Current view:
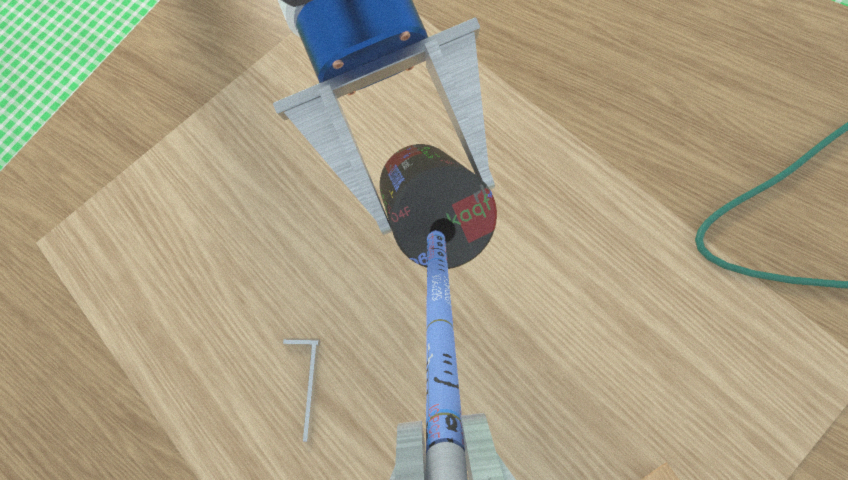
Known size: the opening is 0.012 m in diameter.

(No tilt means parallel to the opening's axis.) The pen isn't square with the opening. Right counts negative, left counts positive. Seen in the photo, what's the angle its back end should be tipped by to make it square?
-10°
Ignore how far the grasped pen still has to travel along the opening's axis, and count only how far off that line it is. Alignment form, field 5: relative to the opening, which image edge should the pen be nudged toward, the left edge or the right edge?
Right edge
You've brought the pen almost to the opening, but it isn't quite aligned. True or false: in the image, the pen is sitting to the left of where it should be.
True
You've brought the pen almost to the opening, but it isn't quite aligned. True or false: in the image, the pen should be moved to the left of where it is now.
False
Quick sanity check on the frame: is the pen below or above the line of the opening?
Above
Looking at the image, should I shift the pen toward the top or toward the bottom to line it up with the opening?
Shift it toward the bottom of the image.
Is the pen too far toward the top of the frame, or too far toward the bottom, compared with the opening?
Too far toward the top
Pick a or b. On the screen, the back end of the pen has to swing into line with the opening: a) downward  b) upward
b
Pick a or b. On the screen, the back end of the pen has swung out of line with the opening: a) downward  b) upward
a
